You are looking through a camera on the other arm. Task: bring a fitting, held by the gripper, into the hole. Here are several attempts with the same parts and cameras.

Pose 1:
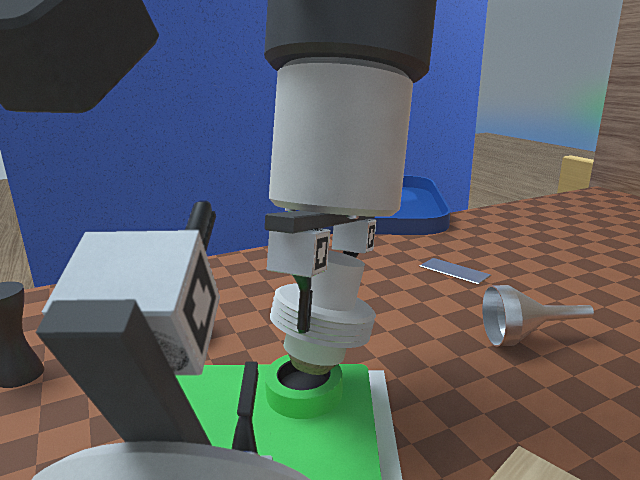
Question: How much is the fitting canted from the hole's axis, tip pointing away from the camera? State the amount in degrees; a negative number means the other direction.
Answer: -10
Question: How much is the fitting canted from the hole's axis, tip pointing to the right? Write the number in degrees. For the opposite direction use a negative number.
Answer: -14
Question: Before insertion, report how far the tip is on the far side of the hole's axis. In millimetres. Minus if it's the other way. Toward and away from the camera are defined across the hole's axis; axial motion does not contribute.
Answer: -1.5
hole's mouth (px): (303, 373)
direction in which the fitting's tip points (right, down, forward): [-0.23, 0.96, 0.18]
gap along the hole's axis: 5.4 mm

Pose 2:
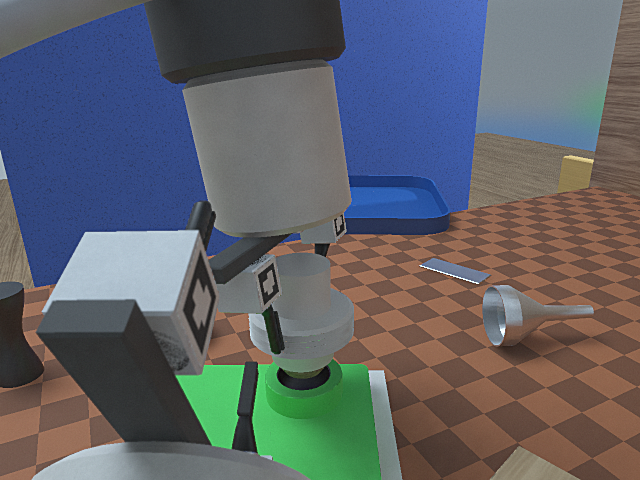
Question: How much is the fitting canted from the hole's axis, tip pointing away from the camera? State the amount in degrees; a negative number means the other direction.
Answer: 0
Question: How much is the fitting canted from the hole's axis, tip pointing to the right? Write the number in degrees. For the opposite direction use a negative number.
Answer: 0
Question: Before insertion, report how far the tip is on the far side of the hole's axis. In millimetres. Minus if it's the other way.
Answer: 0.0
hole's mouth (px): (303, 373)
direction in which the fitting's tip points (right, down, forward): [0.01, 0.93, 0.36]
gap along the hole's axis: 3.6 mm

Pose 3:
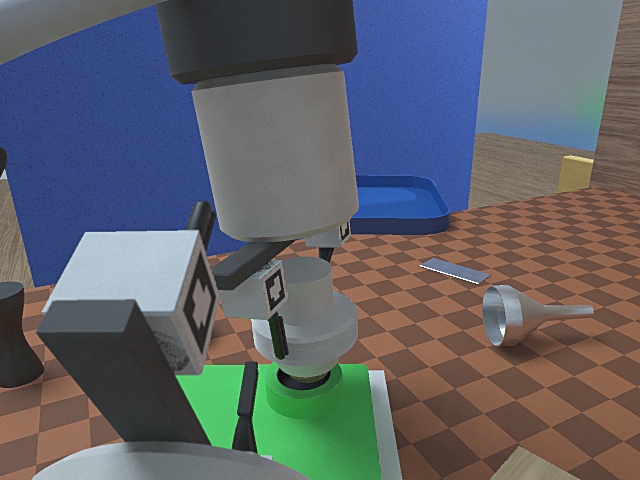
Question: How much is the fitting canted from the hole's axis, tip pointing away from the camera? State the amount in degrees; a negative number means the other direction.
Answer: +2
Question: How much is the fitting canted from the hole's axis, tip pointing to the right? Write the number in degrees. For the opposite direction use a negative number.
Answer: +2
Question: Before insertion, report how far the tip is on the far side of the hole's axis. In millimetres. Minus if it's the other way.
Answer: -1.1
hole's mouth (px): (303, 373)
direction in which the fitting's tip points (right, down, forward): [0.05, 0.92, 0.39]
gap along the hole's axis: 2.2 mm

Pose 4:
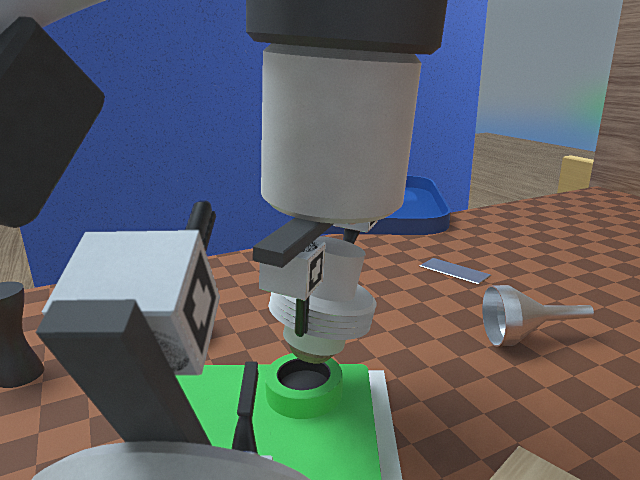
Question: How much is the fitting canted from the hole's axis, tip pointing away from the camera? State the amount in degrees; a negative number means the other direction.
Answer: -4
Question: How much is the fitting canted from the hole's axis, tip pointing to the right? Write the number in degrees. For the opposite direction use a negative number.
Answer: -14
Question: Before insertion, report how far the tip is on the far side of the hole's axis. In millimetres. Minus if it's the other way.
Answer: -0.5
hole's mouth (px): (303, 373)
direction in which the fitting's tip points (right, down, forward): [-0.23, 0.94, 0.26]
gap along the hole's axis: 11.8 mm

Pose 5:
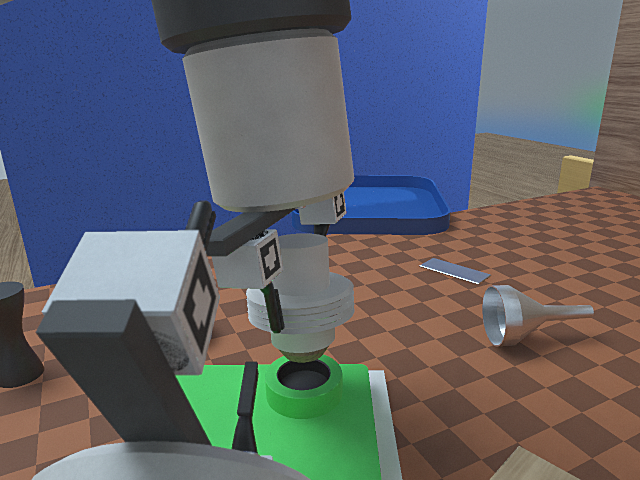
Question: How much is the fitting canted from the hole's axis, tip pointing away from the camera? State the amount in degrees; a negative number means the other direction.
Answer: -7
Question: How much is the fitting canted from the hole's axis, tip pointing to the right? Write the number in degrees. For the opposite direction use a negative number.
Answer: +1
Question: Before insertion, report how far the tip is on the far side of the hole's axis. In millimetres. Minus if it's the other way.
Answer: -4.0
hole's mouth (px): (303, 373)
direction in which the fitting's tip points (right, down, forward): [0.04, 0.97, 0.25]
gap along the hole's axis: 14.3 mm
